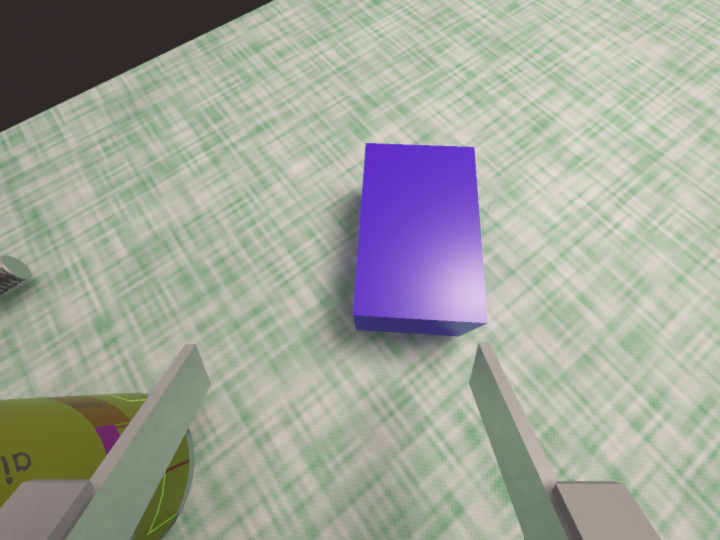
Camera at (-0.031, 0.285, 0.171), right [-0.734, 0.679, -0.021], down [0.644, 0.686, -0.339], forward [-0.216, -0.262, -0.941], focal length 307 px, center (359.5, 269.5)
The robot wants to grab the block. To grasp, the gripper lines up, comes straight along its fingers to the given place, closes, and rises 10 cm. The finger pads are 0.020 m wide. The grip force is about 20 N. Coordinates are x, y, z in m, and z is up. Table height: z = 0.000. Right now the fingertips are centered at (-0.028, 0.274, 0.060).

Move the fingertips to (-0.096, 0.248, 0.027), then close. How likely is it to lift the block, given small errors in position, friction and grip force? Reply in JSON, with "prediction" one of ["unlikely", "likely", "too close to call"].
{"prediction": "likely"}

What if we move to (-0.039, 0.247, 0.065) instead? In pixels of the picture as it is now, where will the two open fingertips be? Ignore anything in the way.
(182, 283) and (437, 281)

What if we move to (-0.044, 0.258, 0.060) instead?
(217, 300) and (467, 298)

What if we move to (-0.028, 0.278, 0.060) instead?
(211, 372) and (482, 371)

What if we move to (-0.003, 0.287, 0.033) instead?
(204, 433) and (434, 433)

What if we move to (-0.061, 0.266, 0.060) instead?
(267, 284) and (513, 281)

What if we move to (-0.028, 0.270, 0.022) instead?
(241, 361) and (439, 360)

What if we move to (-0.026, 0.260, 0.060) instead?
(180, 336) and (439, 334)

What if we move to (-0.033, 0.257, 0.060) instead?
(190, 316) and (444, 314)
